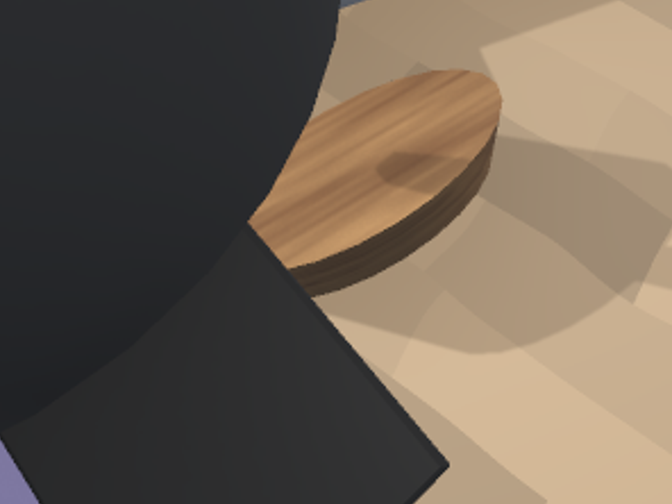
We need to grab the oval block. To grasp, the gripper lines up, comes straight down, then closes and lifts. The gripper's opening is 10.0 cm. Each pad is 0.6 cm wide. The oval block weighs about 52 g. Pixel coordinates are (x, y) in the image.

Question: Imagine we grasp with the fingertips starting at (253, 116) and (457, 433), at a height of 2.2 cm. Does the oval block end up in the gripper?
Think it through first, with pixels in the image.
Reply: Way in: clear.
The fingers overlap it by 1.6 cm from their tips.
Width at the pads: 3.2 cm
Once gripped, the pads press on it about 10° from head-on.
Weight: about 52 g
Center of mass: (367, 189), 1.5 cm horizontally from the middle of where it's gripped
The pads can hold that.
Answer: Yes
